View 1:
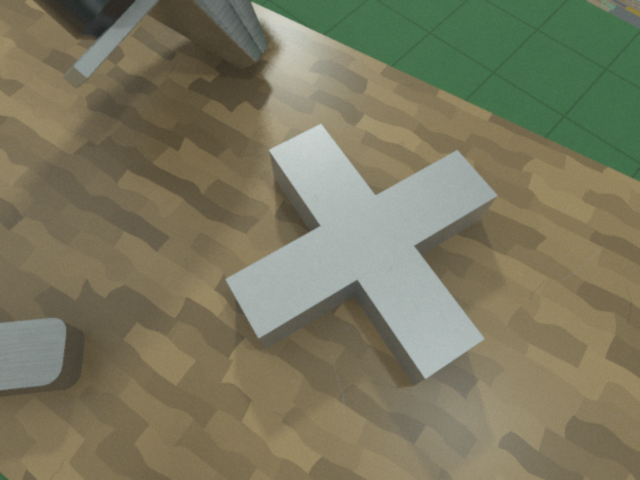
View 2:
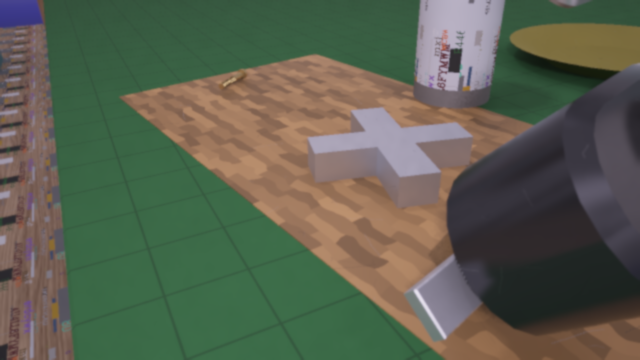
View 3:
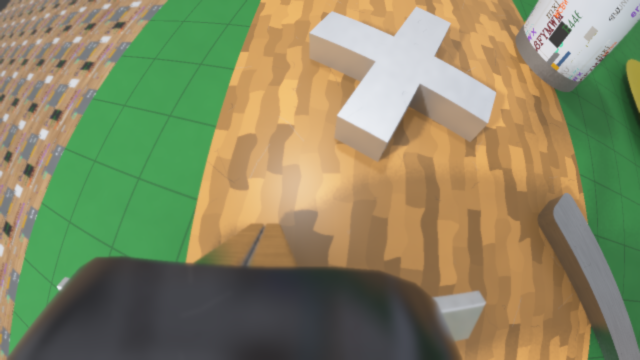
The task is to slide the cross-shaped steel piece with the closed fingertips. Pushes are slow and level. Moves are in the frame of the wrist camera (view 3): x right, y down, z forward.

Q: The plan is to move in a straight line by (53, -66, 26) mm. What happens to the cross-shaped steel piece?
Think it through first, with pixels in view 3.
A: The push goes from (266, 236) to (382, 94).
In view 3, it goes mostly up.
The center of mass is at (401, 70).
The push's line passes through the center of mass.
Pushing up, through the center of mass, slides it with almost no turn.
Answer: It slides along with almost no turn.
